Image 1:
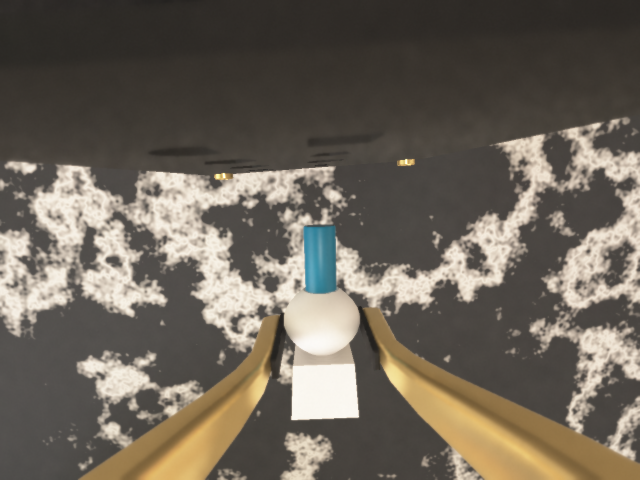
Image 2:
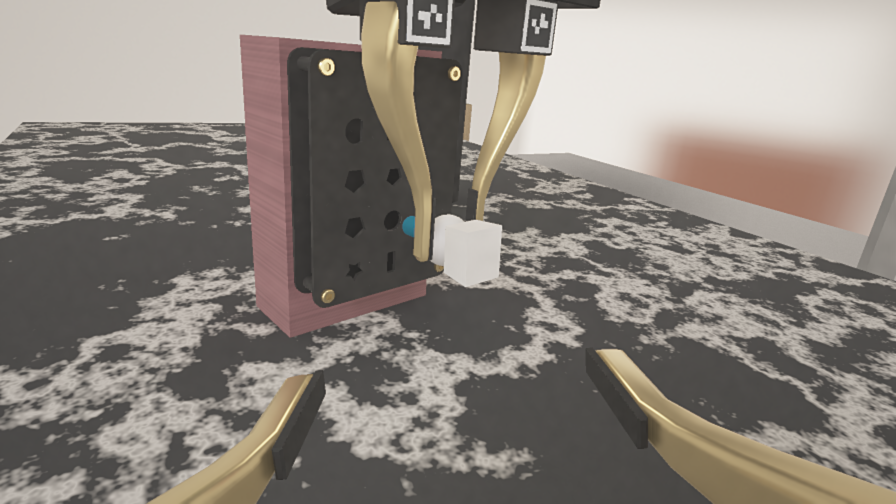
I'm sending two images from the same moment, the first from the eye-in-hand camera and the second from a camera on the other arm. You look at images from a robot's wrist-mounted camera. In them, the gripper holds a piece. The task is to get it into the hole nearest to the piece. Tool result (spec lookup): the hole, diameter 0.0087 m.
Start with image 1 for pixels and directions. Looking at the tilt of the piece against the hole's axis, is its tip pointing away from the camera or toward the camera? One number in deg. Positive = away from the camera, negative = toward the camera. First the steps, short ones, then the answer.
Tip at (319, 225)
30 mm back along its center line: (322, 345)
If it were straight, that would be at (328, 342)
The difference has a component of 3.3 px toward the camera
At about 2.0 px/mm, that's 3.3 / 2.0 = 1.6 mm
Its back end leans asin(1.6 / 30) = 3° that way, so its tip points away from the camera
Final answer: 3
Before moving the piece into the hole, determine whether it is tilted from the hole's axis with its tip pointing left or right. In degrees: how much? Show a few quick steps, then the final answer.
Tip at (319, 225)
30 mm back along its center line: (322, 345)
If it were straight, that would be at (328, 342)
The difference has a component of 6.0 px left
At about 3.96 px/mm, that's 6.0 / 3.96 = 1.5 mm
Its back end leans asin(1.5 / 30) = 3° that way, so its tip points right
Final answer: Right, 3 degrees
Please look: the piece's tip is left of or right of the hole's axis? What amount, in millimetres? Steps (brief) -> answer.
Tip at (319, 225), hole at (325, 161)
Gap along the axis ≈ 14.9 mm
Pushed straight in, it lands at (314, 161)
Its miss has a component of 10.8 px left
Scale that way ≈ 4.28 px/mm
Offset = 10.8 / 4.28 = 2.5 mm
Final answer: Left, 2.5 mm
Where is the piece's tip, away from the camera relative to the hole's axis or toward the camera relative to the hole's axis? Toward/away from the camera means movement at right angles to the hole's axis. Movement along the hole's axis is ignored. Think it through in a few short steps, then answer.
Image 1: tip at (319, 225), hole at (325, 161)
Image 2: tip at (410, 225), hole at (392, 220)
Let g be the gap along the axis, d the offset away from image 1's camera, and s the offset to the right in image 1
s ≈ -2.5 mm
In image 1 it looks 14.7 mm out along the axis: 1.0 g + 0.06 d = 14.7
In image 2 it looks -1.2 mm across the axis (down is positive): 0.86 d - 0.52 s = -1.2
Solving: g = 14.9 mm, d = -2.9 mm
Final answer: Toward
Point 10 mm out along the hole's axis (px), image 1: (328, 203)
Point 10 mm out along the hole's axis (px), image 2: (407, 227)
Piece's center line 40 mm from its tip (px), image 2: (478, 253)
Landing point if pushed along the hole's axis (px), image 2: (387, 215)
